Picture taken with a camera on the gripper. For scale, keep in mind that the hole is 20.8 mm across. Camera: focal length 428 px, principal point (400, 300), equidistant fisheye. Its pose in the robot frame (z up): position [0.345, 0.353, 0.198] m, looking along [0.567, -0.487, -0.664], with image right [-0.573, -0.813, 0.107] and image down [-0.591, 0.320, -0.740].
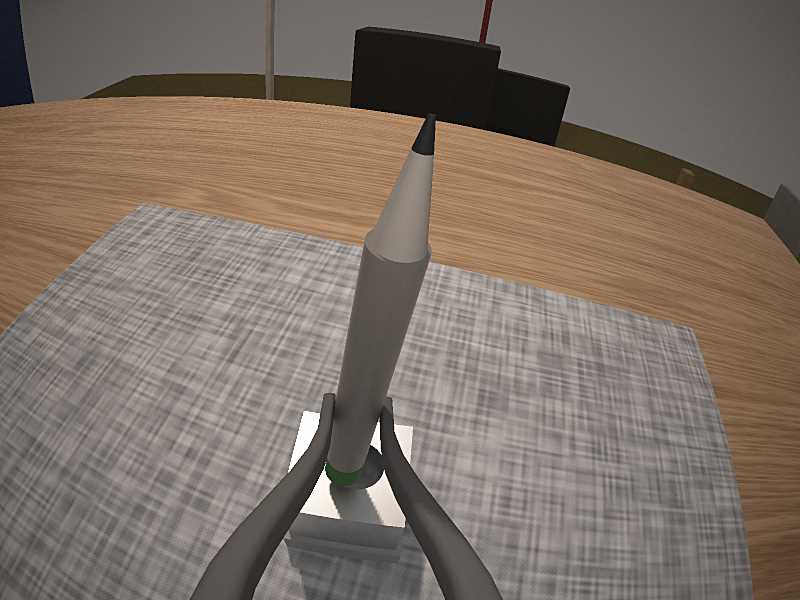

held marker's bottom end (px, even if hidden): (342, 470)
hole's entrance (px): (357, 464)
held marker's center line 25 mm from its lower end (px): (350, 438)
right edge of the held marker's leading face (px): (357, 472)
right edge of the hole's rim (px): (384, 465)
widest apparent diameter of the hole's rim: 55 px
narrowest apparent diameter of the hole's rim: 48 px
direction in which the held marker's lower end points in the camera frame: [-0.21, 0.73, 0.65]
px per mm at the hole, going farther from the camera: 2.3

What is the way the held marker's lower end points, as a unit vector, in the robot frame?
[0.05, 0.08, -0.99]

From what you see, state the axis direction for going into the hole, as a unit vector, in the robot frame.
[0.00, 0.00, -1.00]

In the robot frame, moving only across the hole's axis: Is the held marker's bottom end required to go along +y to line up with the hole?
no

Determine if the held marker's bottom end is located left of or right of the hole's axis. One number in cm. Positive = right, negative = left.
-0.53

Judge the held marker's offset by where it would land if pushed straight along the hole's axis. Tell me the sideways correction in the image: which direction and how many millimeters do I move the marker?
Right, 5.3 mm

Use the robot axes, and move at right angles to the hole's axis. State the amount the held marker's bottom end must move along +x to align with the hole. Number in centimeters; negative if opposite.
0.17

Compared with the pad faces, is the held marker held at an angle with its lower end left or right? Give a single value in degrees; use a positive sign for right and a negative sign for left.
-6

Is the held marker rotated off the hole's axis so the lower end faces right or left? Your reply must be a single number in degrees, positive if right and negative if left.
-6

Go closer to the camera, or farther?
Farther.

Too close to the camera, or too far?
Too close.
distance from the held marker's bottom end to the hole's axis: 0.76 cm
